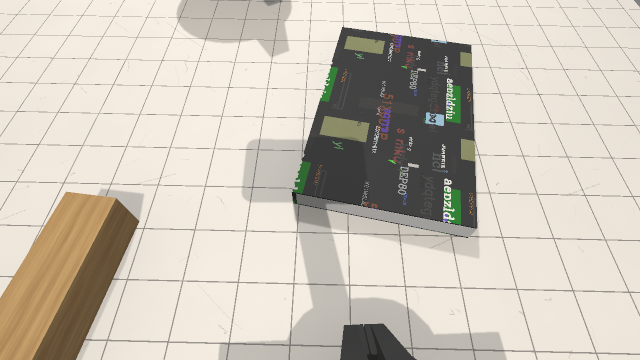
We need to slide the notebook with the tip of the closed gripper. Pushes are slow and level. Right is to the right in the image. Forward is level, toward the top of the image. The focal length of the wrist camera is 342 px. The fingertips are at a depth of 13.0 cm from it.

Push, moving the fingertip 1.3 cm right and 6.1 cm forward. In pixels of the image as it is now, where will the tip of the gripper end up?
(381, 195)

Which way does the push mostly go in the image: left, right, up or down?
up

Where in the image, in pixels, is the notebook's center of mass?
(393, 113)

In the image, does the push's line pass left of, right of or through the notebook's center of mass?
Through it

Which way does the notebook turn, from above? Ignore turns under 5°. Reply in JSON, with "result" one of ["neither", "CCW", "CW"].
{"result": "neither"}

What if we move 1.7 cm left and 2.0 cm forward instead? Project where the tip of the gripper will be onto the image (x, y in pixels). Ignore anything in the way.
(319, 280)

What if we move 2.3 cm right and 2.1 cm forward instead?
(416, 279)
